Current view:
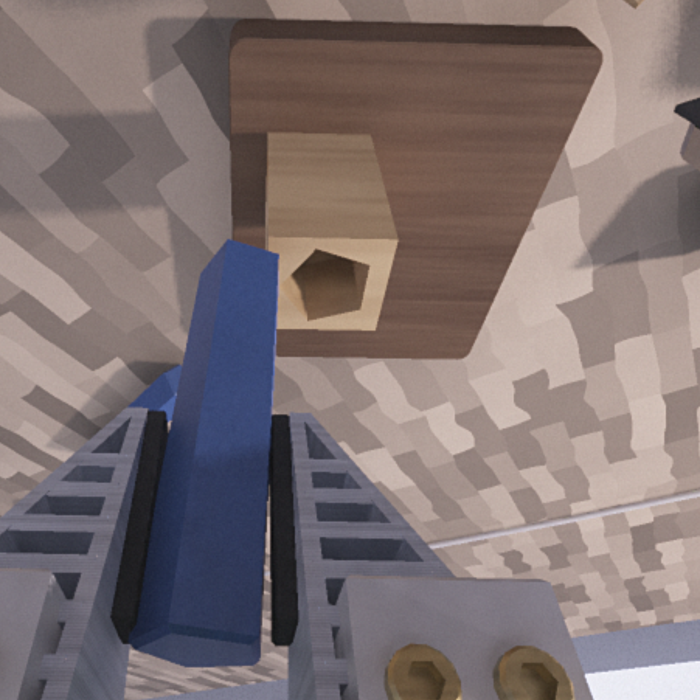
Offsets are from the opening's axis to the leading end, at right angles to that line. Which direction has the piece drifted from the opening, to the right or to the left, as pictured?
It has drifted to the left.
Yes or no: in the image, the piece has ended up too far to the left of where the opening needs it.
Yes
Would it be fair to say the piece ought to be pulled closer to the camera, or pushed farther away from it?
pushed
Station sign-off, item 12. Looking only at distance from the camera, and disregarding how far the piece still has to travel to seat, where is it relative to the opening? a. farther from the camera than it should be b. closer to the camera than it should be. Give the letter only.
b
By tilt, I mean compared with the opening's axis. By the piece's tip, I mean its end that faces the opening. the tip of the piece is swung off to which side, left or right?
right
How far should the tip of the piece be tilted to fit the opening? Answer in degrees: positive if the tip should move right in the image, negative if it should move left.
-3°
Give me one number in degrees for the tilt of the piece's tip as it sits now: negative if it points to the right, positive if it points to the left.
-3°
